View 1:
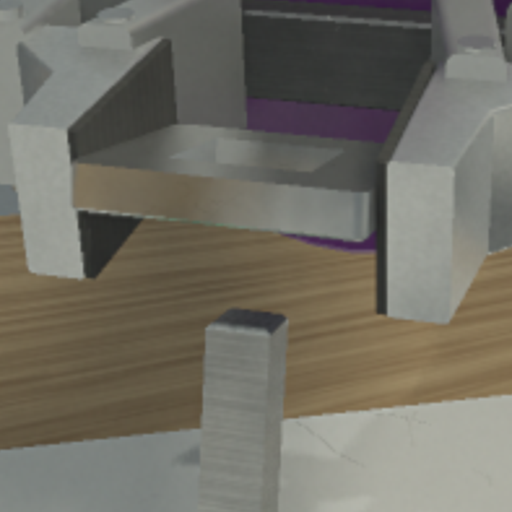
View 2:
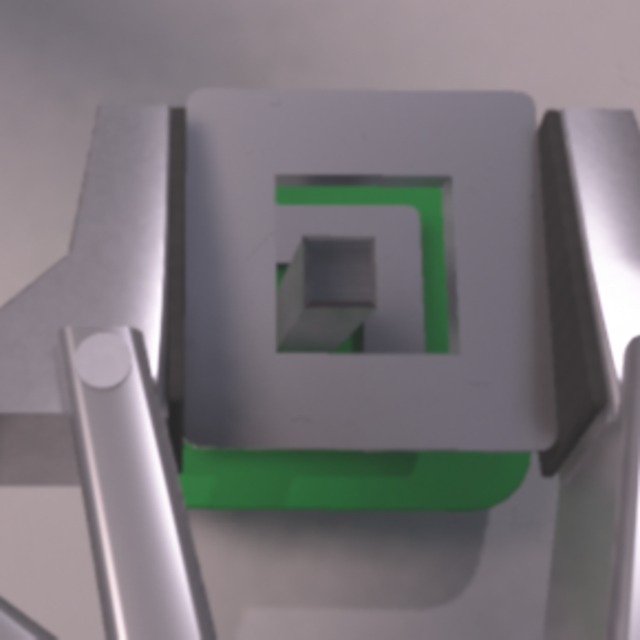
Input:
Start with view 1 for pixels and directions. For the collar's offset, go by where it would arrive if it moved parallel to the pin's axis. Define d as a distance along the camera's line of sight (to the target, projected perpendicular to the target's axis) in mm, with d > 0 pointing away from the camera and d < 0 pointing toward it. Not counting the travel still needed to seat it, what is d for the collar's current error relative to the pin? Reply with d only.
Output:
2.2

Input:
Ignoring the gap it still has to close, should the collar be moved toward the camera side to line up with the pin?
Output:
Yes

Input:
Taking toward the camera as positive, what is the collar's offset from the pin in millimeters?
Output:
-2.2 mm
